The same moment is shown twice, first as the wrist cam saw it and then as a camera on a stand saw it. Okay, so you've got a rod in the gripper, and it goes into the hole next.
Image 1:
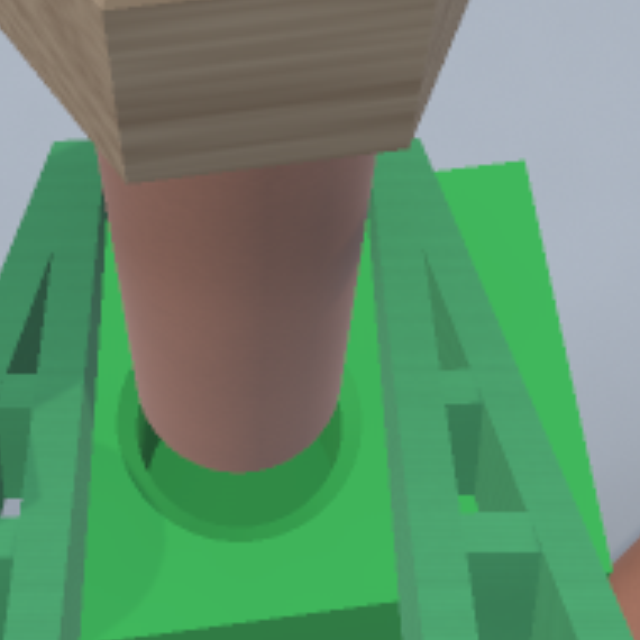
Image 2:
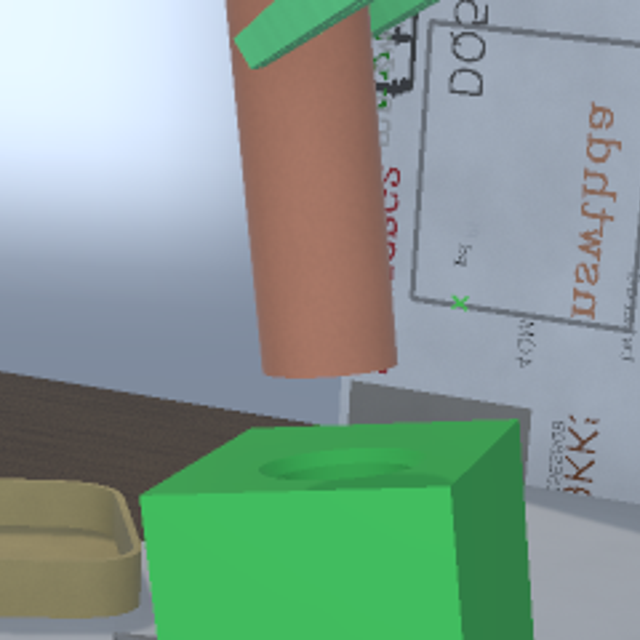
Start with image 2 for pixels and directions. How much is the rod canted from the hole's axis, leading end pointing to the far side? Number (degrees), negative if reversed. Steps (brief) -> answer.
If it were straight, the rod would be seen about 82° from end-on
It's seen about 82° from end-on
Its back end leans 82 - 82 = 0°
=> 0
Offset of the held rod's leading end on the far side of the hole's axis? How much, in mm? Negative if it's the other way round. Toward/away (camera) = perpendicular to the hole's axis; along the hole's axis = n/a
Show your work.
Image 2: leading end at (330,367), hole at (343,463)
Image 1: leading end at (238,371), hole at (239,419)
Let g be the gap along the axis, d the offset away from image 2's camera, and s the offset to the right in image 2
s ≈ -0.6 mm
In image 2 it looks 14.3 mm out along the axis: 0.98 g + 0.17 d = 14.3
In image 1 it looks 0.0 mm across the axis (right is positive): 0.92 d + 0.38 s = 0.0
Solving: g = 14.5 mm, d = 0.2 mm
=> 0.2
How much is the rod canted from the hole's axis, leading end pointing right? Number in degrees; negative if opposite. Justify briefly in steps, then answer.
Leading end at (330,367)
30 mm back along its center line: (311,160)
If it were straight, that would be at (310,160)
The difference has a component of 0.9 px right
At about 6.91 px/mm, that's 0.9 / 6.91 = 0.1 mm
Its back end leans asin(0.1 / 30) = 0° that way
=> 0
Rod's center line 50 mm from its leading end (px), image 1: (237,173)
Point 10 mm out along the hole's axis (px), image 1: (239,391)
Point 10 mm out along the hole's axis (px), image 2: (337,397)
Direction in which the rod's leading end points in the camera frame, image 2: [0.05, 0.95, 0.32]
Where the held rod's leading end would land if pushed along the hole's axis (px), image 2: (339,463)
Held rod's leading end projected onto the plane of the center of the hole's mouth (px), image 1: (239,413)
